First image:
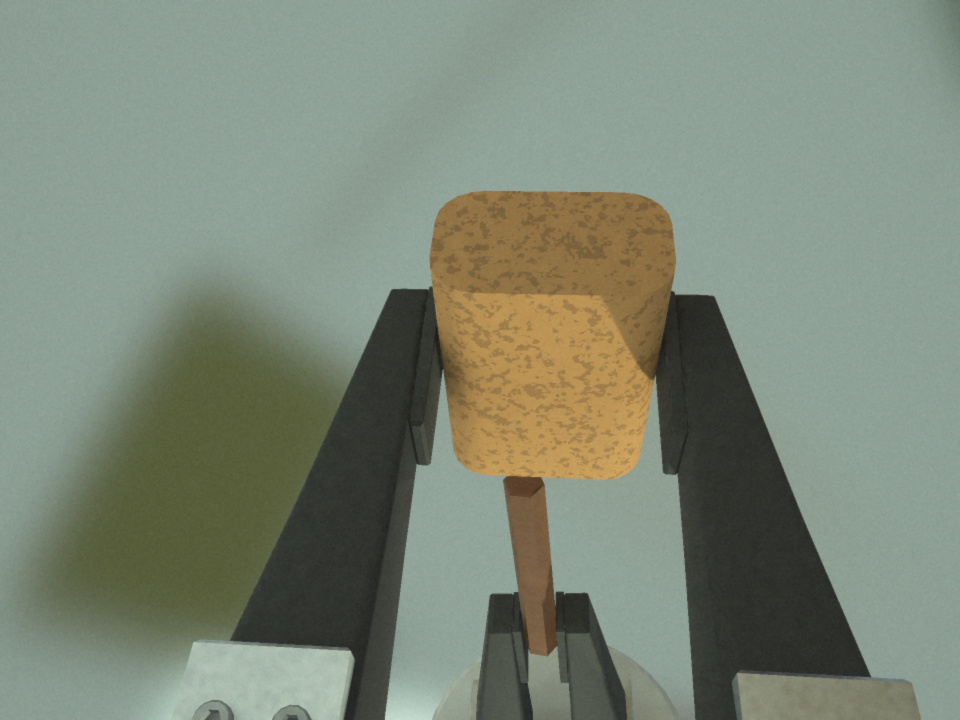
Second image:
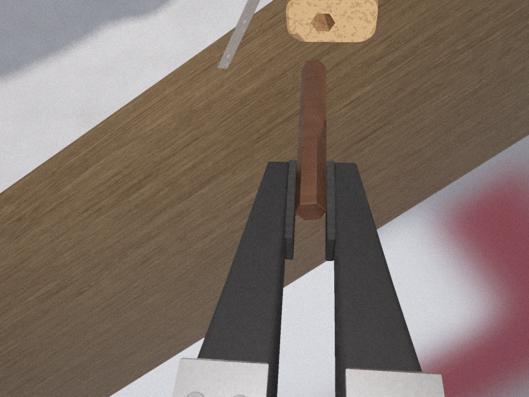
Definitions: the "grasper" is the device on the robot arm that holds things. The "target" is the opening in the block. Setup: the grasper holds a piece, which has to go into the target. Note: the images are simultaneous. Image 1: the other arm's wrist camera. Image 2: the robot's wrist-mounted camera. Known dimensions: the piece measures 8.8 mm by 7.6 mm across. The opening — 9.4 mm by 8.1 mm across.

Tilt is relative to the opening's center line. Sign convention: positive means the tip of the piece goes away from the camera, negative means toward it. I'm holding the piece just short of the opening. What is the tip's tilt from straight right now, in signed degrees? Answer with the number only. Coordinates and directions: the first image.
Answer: 9
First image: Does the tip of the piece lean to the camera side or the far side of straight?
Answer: It leans to the far side, by 9°.
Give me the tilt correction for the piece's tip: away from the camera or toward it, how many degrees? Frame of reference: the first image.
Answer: Toward the camera, 9°
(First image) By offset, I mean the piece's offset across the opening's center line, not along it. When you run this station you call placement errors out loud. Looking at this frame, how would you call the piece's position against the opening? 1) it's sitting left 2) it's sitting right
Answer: 1
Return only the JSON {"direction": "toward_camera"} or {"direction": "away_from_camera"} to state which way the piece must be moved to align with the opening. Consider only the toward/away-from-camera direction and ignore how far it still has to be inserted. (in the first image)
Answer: {"direction": "toward_camera"}
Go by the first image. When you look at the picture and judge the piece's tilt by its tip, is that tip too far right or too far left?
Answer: The tip is too far left.
